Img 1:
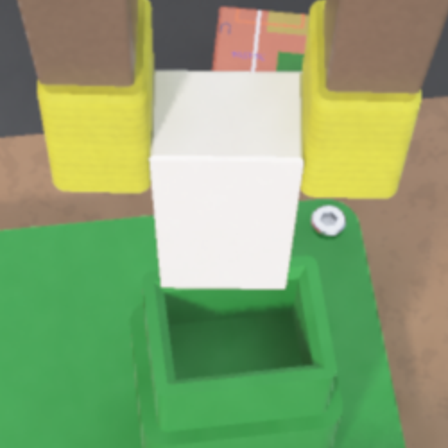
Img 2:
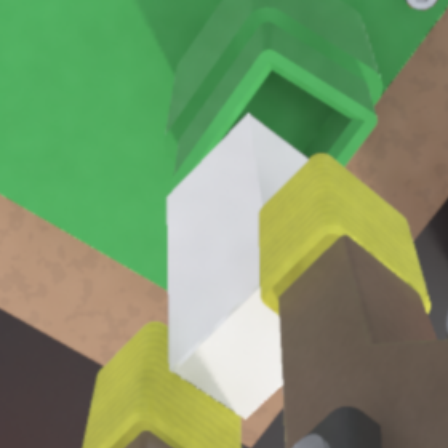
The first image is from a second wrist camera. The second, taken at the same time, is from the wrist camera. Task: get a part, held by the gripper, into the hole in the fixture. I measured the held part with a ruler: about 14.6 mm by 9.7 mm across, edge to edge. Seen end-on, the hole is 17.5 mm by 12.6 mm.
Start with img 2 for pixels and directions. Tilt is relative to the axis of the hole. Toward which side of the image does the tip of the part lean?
Left
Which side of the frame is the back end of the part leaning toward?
Right
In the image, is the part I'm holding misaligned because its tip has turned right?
No
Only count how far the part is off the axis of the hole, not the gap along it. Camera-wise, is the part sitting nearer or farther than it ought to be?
nearer
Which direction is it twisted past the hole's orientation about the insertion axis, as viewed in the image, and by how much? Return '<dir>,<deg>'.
clockwise,8.1
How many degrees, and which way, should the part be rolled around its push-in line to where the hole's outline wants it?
8.1° counterclockwise.
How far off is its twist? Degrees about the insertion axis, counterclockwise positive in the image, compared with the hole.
-8.1
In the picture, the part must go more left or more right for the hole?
More right
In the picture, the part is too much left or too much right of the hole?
Too much left
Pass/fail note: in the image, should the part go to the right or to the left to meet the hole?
To the right
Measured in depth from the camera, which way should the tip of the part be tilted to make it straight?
Away from the camera
